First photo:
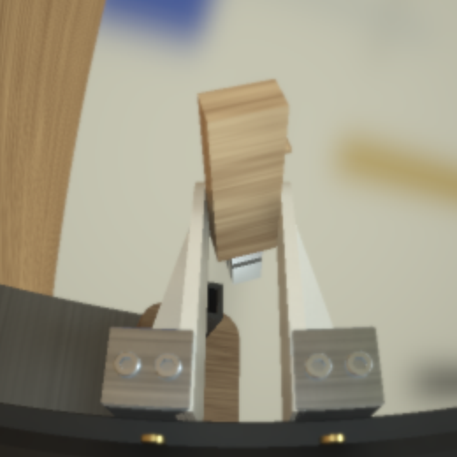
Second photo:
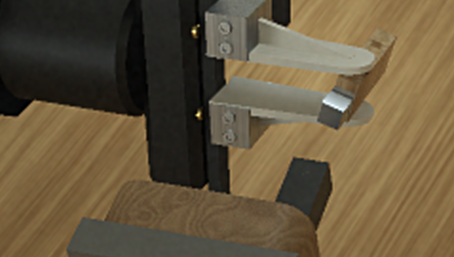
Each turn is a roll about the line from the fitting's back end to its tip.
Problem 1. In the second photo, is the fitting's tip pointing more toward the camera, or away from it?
toward
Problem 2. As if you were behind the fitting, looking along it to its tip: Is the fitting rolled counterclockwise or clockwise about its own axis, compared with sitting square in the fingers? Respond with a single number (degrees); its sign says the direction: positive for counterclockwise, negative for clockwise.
16
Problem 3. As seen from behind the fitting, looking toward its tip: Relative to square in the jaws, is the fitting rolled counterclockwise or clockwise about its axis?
counterclockwise
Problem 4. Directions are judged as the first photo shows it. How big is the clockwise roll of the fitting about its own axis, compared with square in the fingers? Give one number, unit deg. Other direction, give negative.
-16
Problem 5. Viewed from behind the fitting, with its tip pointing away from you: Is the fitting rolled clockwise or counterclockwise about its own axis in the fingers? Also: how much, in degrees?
16 degrees counterclockwise
